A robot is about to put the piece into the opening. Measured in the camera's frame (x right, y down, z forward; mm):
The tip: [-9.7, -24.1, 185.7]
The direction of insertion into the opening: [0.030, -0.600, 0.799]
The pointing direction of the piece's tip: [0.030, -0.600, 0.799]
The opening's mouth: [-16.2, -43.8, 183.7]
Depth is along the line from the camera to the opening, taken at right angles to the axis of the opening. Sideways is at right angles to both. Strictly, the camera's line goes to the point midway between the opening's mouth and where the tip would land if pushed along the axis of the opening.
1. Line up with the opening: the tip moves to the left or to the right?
Left
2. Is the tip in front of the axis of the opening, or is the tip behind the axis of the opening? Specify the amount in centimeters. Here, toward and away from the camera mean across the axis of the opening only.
1.51 cm behind
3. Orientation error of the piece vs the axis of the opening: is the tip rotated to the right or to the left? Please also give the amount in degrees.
0°
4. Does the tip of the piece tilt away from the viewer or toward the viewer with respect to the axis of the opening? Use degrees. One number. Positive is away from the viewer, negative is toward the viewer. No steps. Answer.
0
